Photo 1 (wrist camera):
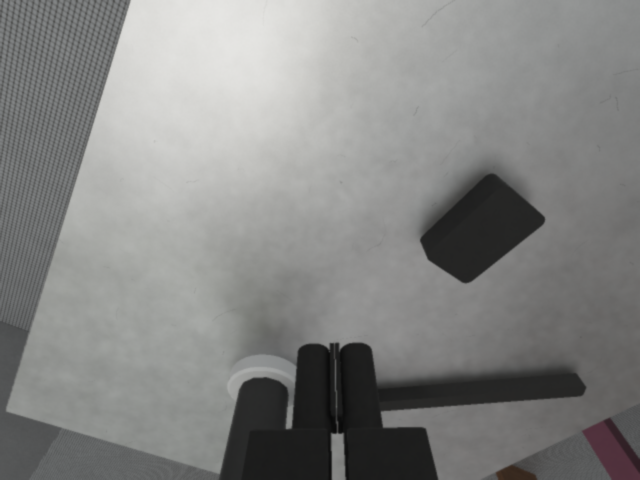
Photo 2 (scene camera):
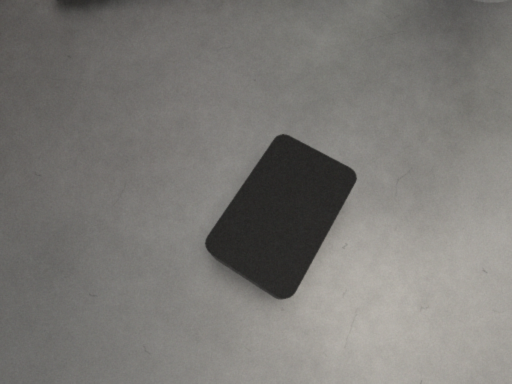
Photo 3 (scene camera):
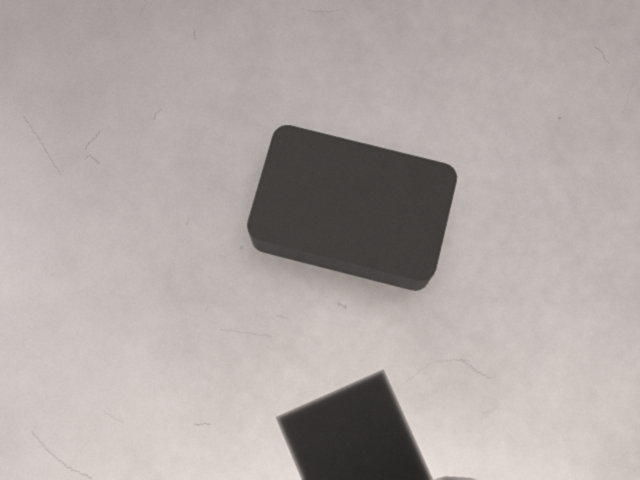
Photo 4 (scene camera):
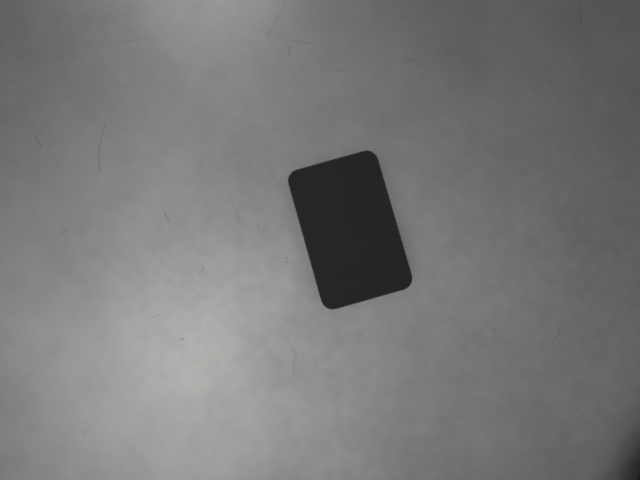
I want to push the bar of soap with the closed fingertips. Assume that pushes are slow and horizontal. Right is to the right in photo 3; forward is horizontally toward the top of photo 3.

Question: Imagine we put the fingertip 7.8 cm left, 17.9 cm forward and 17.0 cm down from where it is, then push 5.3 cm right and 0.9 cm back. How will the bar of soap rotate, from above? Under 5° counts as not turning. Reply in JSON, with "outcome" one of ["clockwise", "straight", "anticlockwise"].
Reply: {"outcome": "clockwise"}
